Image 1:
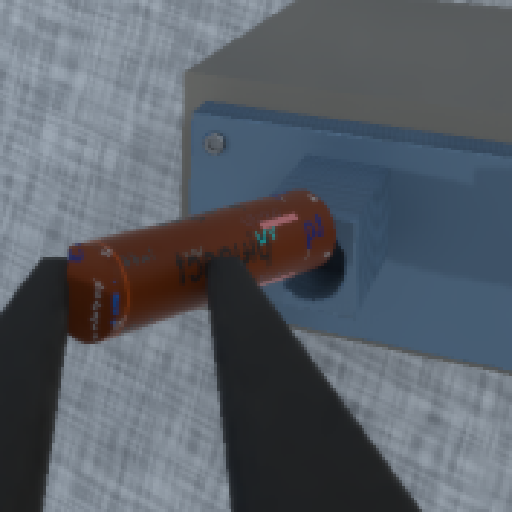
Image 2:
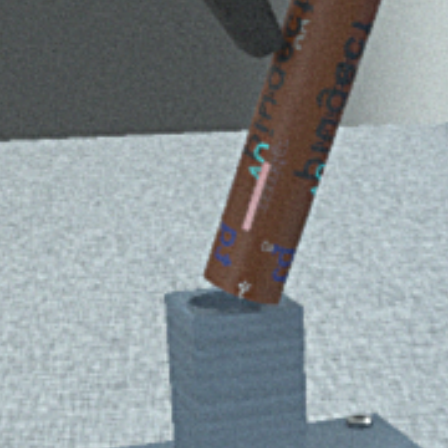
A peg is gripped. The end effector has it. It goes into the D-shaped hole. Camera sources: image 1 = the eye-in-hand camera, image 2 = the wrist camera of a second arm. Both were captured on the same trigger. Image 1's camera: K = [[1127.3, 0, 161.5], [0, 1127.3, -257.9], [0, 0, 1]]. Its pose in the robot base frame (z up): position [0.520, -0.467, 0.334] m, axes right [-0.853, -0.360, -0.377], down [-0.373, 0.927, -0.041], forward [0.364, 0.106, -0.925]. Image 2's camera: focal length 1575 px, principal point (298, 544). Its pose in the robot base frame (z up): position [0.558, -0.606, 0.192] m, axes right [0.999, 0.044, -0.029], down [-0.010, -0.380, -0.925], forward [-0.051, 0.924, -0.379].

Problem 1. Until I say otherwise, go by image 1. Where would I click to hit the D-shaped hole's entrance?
(307, 261)

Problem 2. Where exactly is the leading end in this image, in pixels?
(303, 228)

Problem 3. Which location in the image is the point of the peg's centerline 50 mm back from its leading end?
(104, 287)

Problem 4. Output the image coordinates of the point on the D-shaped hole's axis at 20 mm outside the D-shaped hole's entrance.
(275, 309)

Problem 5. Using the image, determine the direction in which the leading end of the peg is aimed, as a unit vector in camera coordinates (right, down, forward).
[0.66, 0.15, 0.74]

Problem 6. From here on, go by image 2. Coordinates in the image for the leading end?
(244, 288)

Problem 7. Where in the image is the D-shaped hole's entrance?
(232, 298)

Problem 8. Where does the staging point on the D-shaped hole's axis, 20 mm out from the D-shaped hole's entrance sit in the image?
(226, 164)

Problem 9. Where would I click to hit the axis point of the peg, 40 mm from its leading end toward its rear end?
(333, 17)

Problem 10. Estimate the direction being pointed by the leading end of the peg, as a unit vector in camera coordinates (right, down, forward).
[-0.32, 0.88, 0.36]

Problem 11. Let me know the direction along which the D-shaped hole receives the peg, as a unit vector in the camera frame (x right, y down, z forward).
[0.03, 0.92, 0.38]

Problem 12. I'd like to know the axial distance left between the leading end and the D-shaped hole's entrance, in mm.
2.9 mm

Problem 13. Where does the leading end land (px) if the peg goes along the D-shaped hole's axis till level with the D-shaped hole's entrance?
(245, 307)

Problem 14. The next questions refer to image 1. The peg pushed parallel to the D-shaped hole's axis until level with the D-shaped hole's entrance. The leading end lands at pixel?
(308, 222)

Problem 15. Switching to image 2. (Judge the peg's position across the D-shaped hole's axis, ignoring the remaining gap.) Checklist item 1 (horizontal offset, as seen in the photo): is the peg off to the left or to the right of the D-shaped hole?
Right

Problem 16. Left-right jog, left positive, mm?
1.9 mm

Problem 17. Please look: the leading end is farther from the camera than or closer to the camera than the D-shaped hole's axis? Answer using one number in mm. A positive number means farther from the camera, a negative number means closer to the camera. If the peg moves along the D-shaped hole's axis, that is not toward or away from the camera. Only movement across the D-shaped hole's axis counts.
-6.4

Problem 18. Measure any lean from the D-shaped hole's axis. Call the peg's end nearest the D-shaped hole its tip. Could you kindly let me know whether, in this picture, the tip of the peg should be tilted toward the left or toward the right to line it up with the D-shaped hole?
The tip should be tilted toward the right.

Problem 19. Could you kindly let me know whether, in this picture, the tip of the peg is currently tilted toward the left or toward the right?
The tip is tilted toward the left.

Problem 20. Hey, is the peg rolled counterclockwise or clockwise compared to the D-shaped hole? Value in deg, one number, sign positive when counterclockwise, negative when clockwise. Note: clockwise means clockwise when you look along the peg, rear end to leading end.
1

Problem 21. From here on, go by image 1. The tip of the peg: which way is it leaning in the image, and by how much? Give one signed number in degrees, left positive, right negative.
-19°

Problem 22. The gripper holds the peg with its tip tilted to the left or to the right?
The tip is tilted to the right.
